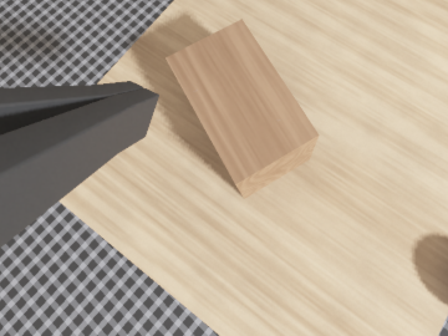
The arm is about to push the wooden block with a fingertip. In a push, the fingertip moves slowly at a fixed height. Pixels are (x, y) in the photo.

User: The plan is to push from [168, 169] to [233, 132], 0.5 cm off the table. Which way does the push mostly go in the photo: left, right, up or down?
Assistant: right

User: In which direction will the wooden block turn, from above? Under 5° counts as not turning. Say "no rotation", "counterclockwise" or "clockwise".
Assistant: no rotation
